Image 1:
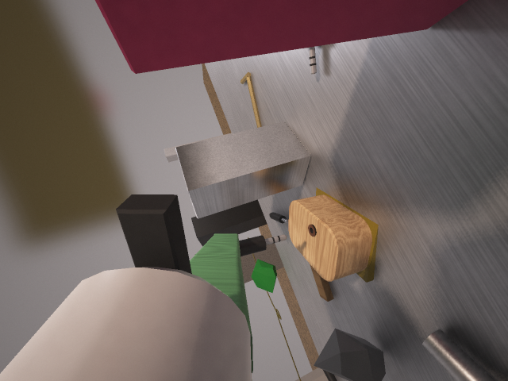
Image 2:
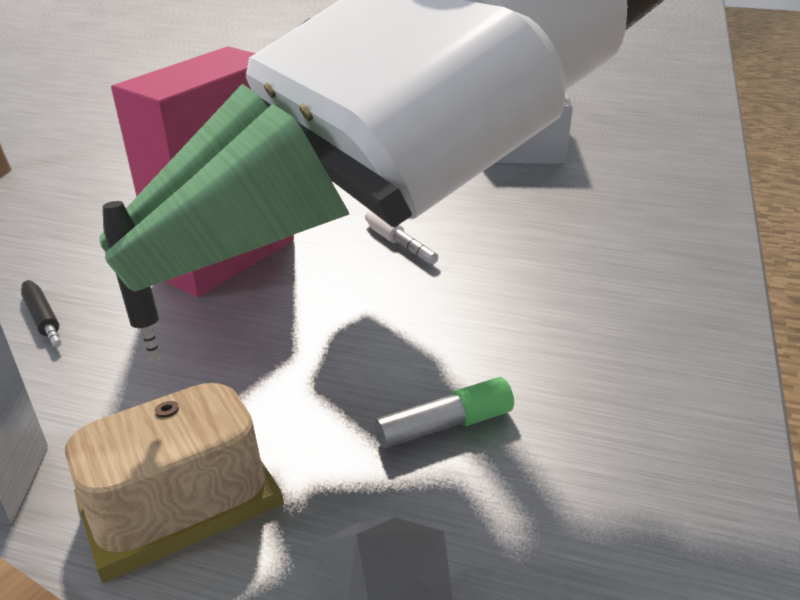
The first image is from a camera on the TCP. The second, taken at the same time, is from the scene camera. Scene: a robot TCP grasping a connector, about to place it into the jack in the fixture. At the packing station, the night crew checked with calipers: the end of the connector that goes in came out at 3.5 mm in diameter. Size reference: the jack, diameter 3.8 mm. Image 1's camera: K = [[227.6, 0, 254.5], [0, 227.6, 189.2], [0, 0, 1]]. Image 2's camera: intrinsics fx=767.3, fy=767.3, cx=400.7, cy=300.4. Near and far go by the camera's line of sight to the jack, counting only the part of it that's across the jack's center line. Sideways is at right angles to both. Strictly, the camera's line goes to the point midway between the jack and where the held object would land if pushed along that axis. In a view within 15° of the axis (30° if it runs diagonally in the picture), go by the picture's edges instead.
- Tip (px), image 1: (285, 237)
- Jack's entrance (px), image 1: (311, 230)
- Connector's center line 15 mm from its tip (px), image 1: (261, 243)
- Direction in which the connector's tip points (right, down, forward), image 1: [0.94, -0.16, 0.30]
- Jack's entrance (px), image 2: (166, 407)
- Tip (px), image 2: (155, 359)
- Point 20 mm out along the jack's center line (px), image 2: (152, 356)
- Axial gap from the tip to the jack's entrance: 18 mm
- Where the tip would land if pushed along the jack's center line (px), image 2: (168, 406)
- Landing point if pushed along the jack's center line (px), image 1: (312, 230)
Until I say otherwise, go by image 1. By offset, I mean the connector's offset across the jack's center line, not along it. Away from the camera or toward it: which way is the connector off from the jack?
toward
